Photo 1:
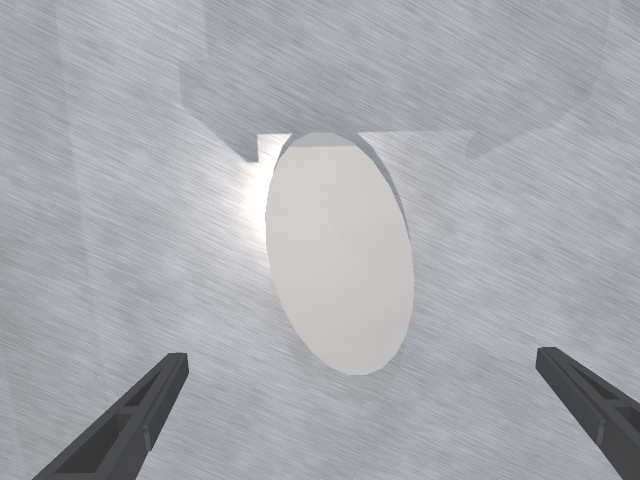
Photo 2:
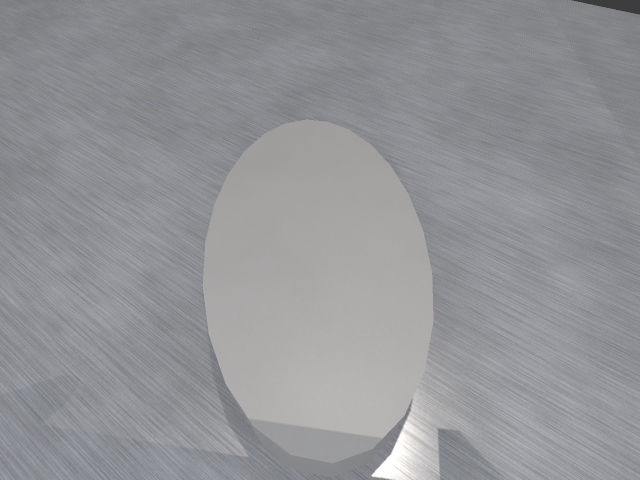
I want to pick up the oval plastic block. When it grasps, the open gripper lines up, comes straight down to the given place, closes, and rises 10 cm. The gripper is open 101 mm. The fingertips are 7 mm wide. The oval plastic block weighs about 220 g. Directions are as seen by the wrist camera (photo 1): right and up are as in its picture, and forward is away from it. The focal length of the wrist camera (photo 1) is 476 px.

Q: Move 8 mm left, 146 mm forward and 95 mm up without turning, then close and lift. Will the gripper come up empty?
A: Yes.

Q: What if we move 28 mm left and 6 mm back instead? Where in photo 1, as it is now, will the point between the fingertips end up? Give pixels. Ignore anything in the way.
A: [262, 365]
